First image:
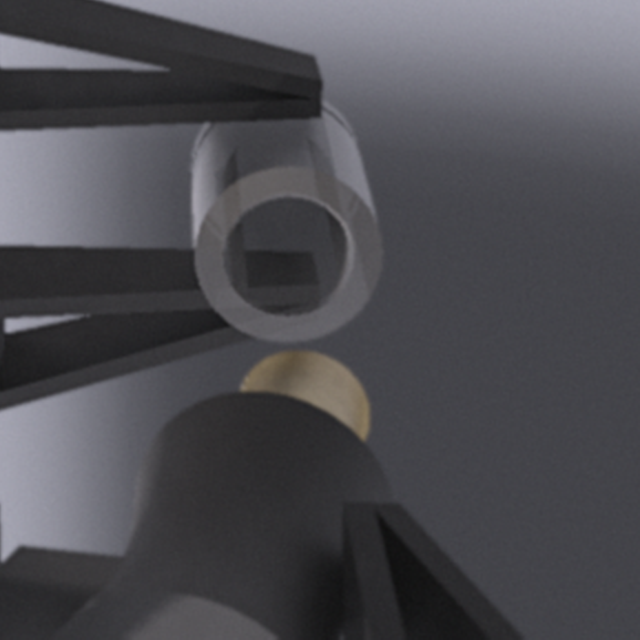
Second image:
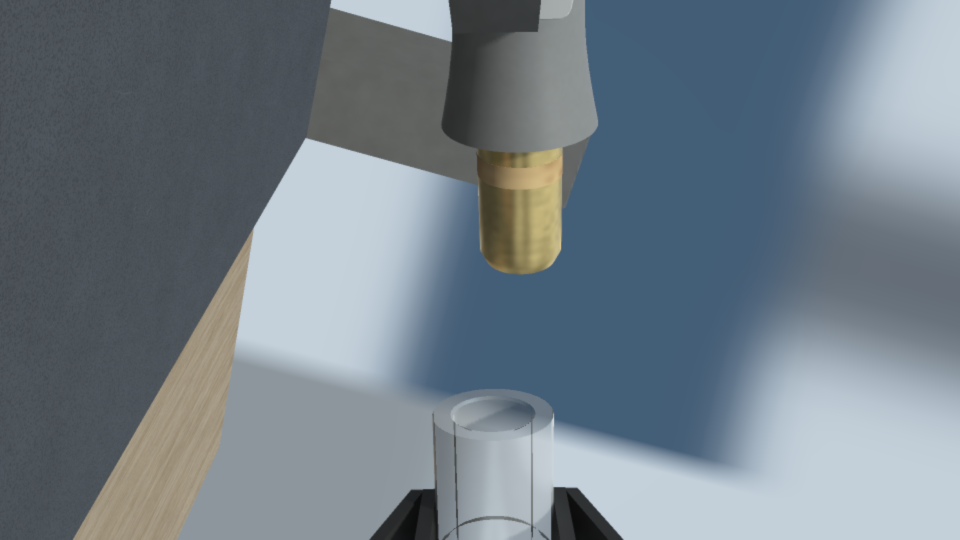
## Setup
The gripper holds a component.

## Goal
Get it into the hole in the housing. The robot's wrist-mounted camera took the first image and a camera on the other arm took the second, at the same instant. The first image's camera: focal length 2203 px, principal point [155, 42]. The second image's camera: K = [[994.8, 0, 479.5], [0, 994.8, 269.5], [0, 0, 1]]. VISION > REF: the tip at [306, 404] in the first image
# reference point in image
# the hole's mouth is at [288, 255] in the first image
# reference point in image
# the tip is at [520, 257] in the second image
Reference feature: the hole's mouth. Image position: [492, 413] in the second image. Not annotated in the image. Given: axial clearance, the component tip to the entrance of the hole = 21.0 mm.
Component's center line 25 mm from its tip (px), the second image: [518, 62]
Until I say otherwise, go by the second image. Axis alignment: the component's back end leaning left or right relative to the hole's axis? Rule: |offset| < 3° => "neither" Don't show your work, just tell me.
neither
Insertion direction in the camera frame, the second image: [0.02, 0.96, 0.29]
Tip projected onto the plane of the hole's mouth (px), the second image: [521, 411]
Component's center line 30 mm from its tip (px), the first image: [229, 602]
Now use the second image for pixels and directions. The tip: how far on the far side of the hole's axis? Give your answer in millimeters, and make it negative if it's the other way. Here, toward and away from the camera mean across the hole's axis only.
0
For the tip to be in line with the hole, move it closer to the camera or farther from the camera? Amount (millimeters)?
0 mm
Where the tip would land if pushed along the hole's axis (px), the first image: [291, 296]
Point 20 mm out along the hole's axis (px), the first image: [302, 353]
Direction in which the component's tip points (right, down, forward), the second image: [0.03, 0.87, 0.49]
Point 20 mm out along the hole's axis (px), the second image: [490, 266]
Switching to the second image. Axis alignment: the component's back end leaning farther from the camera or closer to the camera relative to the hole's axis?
Closer
